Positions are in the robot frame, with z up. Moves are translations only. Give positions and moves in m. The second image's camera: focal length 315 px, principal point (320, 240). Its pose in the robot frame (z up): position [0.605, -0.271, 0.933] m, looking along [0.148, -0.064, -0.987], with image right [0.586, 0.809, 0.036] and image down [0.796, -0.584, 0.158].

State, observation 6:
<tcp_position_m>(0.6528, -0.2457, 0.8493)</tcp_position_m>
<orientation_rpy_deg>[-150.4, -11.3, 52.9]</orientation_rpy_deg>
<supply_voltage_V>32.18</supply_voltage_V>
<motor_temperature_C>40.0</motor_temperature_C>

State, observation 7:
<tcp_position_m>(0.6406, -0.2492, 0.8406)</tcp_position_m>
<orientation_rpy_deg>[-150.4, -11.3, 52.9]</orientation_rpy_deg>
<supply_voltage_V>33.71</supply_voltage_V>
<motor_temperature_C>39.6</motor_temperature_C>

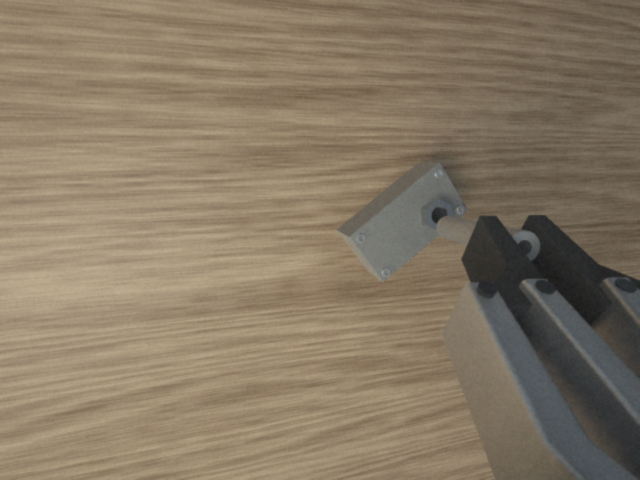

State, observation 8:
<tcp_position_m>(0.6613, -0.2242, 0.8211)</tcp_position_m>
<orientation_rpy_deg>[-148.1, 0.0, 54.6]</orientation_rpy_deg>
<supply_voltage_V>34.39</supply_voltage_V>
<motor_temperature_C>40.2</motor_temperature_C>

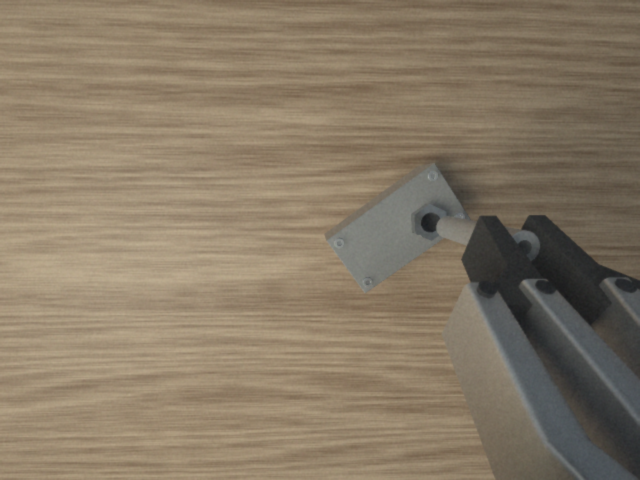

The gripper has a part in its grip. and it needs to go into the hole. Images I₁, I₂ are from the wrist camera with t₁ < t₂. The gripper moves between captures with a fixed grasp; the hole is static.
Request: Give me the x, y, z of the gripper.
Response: (0.6613, -0.2242, 0.8211)

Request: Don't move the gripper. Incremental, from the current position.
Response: (0.0000, 0.0000, 0.0000)

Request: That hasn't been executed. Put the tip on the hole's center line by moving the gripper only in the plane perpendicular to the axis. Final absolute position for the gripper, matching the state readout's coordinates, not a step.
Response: (0.6614, -0.2242, 0.8211)

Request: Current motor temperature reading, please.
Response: 40.2 C
